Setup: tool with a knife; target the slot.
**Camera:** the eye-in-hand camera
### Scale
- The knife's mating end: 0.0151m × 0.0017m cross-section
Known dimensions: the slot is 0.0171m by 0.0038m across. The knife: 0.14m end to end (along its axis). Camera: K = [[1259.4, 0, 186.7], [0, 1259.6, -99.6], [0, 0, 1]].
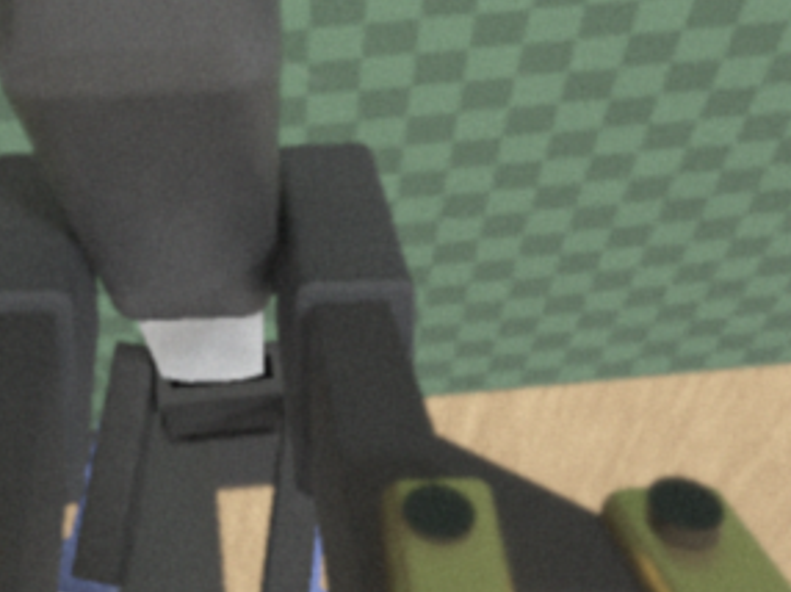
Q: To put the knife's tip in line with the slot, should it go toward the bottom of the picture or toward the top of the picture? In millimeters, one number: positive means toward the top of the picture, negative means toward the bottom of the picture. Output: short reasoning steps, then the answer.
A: Tip at (214, 377), slot at (220, 371)
Gap along the axis ≈ 11.9 mm
Pushed straight in, it lands at (215, 388)
Its miss has a component of 17.2 px toward the bottom of the picture
Scale that way ≈ 6.43 px/mm
Offset = 17.2 / 6.43 = 2.7 mm
Answer: 2.7
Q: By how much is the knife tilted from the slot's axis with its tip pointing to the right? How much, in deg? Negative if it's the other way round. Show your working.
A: Tip at (214, 377)
50 mm back along its center line: (199, 312)
If it were straight, that would be at (208, 311)
The difference has a component of 9.0 px to the left
At about 8.25 px/mm, that's 9.0 / 8.25 = 1.1 mm
Its tail end leans asin(1.1 / 50) = 1° that way, so its tip points to the right
Answer: 1
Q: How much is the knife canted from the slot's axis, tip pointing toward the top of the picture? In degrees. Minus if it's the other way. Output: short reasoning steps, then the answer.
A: Tip at (214, 377)
50 mm back along its center line: (199, 312)
If it were straight, that would be at (208, 311)
The difference has a component of 0.6 px toward the bottom of the picture
At about 8.51 px/mm, that's 0.6 / 8.51 = 0.1 mm
Its tail end leans asin(0.1 / 50) = 0° that way
Answer: 0
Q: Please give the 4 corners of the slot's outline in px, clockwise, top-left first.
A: (168, 365), (270, 354), (273, 378), (170, 389)
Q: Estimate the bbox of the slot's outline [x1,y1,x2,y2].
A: [168, 354, 273, 389]
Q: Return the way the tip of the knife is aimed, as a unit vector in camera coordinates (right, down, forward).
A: [0.05, 0.49, 0.87]
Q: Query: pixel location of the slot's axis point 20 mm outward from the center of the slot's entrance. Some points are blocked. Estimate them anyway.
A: (219, 350)
